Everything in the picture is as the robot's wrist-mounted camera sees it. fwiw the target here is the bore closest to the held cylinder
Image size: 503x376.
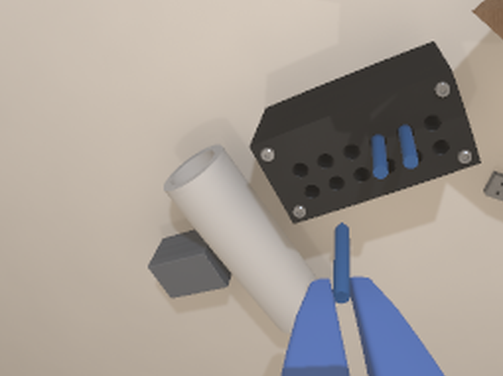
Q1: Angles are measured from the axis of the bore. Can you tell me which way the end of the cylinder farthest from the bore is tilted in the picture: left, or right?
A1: Right
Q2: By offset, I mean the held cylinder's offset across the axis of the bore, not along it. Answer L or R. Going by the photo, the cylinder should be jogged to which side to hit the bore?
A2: L
